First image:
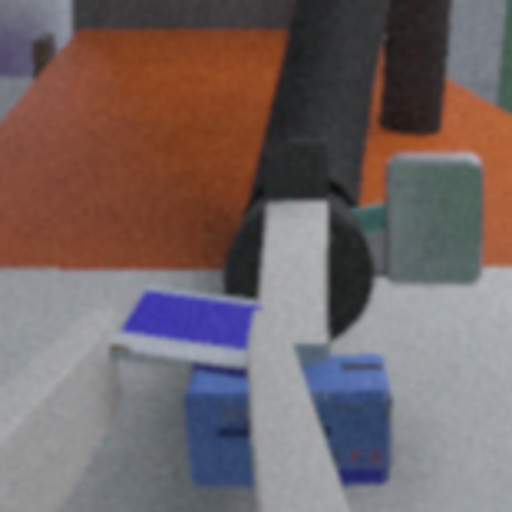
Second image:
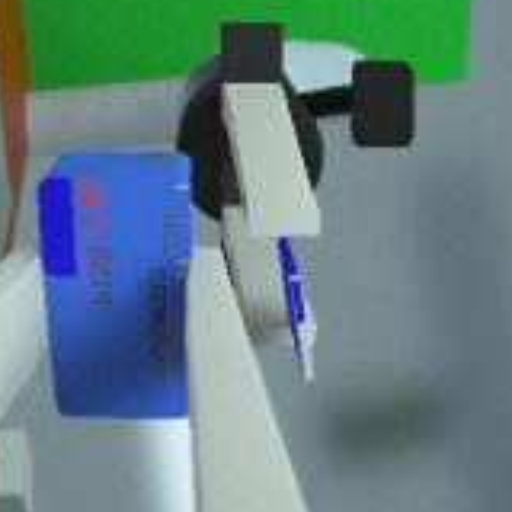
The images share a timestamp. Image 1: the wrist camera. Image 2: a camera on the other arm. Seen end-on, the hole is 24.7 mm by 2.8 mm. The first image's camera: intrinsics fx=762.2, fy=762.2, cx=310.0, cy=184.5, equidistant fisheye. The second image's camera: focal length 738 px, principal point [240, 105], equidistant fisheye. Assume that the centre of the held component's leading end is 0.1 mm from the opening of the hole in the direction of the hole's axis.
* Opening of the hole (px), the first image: [273, 432]
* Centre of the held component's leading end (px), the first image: [205, 298]
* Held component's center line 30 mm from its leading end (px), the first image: [182, 359]
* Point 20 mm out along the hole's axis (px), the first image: [269, 483]
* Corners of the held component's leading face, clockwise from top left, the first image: [147, 285], [264, 302], [262, 311], [146, 295]
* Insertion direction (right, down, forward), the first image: [0.00, -0.19, 0.98]
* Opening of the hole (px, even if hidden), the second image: [146, 276]
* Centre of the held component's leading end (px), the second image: [303, 331]
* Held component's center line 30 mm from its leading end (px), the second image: [286, 276]
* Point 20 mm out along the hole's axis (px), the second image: [152, 242]
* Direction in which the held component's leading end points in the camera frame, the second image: [0.05, 0.16, -0.99]
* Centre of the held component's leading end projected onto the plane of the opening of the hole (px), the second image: [303, 332]
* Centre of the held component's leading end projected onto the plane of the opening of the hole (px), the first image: [205, 298]
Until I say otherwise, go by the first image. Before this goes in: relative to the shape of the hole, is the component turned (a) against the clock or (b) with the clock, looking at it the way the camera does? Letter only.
b
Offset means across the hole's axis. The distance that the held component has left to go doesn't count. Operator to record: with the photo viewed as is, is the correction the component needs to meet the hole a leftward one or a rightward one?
Rightward
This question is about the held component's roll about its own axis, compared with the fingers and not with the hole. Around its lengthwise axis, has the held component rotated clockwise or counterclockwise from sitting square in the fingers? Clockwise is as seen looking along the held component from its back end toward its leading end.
Clockwise
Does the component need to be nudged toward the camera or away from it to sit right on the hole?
Away from it
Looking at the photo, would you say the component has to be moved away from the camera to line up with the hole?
Yes
